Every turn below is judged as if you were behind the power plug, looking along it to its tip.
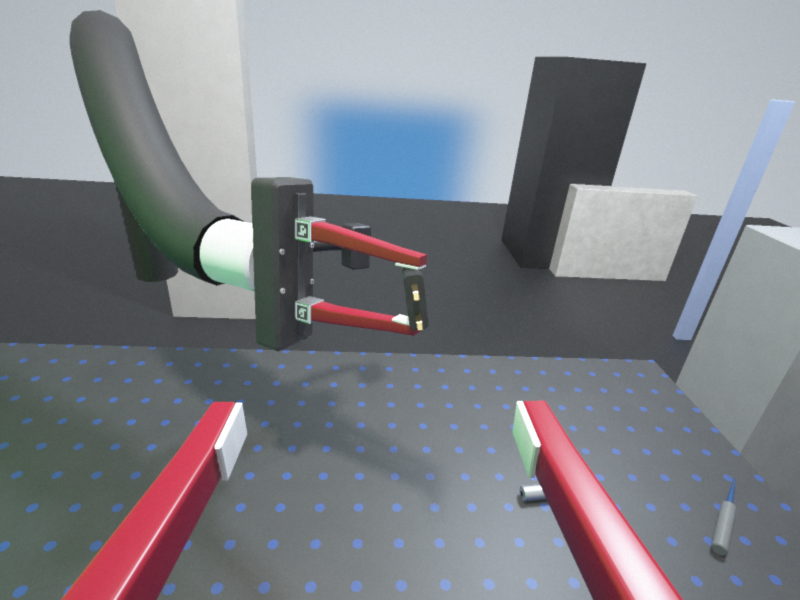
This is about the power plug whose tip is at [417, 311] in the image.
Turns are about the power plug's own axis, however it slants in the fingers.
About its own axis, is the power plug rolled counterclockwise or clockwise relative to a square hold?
Clockwise
